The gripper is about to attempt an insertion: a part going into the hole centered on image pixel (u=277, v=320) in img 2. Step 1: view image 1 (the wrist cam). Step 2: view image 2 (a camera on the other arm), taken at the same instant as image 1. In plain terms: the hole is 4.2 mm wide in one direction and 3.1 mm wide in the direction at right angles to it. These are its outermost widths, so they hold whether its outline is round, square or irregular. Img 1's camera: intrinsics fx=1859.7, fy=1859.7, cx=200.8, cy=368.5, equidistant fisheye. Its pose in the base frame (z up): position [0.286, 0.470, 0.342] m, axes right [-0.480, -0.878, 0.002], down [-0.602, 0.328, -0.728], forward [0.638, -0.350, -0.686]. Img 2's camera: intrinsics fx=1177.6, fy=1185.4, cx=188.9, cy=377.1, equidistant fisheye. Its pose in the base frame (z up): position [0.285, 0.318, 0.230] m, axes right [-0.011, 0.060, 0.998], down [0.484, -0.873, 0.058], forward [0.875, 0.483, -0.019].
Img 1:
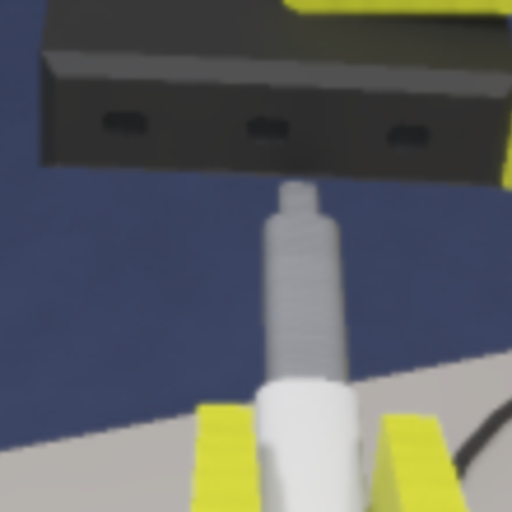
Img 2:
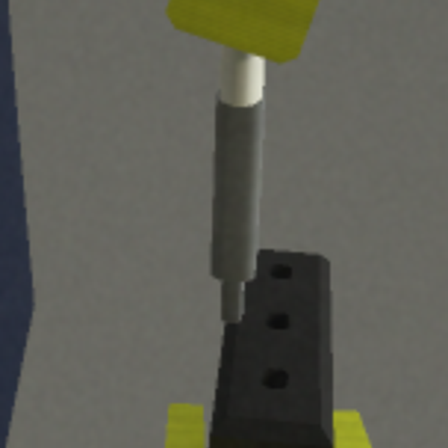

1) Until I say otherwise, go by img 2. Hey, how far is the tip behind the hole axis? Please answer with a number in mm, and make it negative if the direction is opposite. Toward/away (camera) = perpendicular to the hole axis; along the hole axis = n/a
-3.3
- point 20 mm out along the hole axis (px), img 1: [272, 264]
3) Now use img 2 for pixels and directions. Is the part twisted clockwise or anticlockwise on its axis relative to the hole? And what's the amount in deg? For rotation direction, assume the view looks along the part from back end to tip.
Hard to tell from this view: probably between 14 degrees clockwise and 14 degrees anticlockwise. A closer look or another angle would help.
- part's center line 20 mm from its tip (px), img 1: [305, 334]
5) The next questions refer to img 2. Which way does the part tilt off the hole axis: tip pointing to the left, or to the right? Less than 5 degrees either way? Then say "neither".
neither
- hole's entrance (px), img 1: [267, 131]
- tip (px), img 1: [298, 192]
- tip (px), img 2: [231, 316]
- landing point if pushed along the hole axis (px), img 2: [230, 329]
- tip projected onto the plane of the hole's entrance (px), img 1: [297, 180]
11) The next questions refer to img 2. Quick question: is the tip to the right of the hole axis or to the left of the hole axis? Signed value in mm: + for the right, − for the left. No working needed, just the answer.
-5.7
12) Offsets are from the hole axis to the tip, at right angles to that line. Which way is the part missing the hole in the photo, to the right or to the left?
It's missing it to the left.
